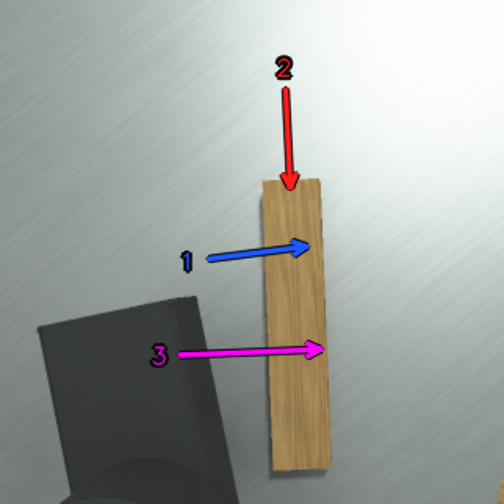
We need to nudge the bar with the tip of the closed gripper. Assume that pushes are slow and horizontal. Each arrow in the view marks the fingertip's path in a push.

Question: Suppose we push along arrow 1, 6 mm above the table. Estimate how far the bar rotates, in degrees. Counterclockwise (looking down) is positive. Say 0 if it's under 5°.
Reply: -20
